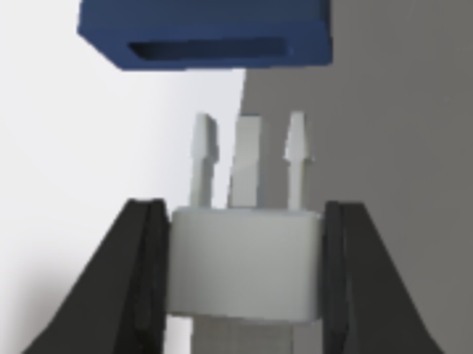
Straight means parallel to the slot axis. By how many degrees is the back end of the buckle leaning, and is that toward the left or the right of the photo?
2°, toward the left.
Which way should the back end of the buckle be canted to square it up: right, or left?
It should be canted right.
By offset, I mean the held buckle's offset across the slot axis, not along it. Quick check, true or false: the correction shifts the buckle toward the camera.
True
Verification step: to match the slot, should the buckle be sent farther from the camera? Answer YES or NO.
NO
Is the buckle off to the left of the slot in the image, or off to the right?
It's off to the right.
